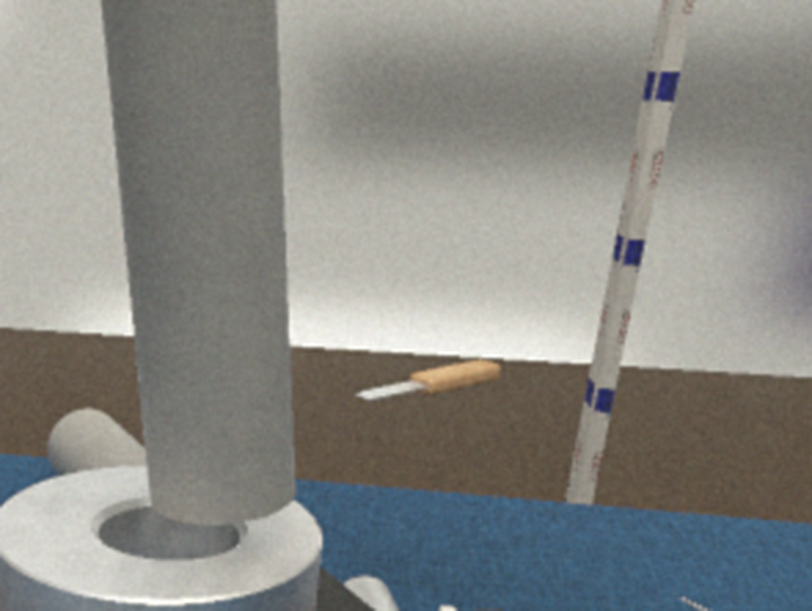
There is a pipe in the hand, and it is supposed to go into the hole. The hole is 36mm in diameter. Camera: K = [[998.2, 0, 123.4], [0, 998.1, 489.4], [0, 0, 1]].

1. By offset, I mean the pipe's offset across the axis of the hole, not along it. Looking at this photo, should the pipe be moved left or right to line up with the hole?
It should be moved left.
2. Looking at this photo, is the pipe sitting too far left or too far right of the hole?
It's sitting too far right.
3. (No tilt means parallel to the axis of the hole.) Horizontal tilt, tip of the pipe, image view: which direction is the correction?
Left
